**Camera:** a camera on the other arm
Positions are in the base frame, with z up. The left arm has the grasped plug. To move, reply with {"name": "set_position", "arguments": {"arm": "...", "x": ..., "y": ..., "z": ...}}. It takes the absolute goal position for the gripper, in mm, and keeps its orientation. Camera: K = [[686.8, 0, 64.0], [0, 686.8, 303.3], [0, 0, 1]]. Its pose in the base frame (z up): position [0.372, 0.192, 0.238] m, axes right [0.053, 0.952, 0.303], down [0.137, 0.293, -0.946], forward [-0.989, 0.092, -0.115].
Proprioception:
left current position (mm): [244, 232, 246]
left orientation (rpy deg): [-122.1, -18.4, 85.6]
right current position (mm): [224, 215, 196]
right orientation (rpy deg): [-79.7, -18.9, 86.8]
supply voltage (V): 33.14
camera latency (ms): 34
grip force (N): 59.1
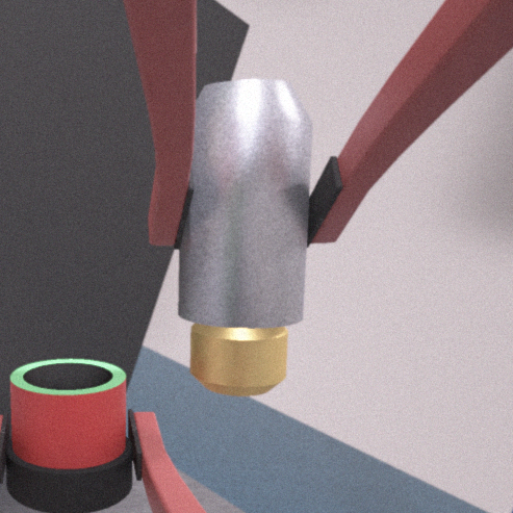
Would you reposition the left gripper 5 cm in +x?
{"name": "set_position", "arguments": {"arm": "left", "x": 294, "y": 232, "z": 246}}
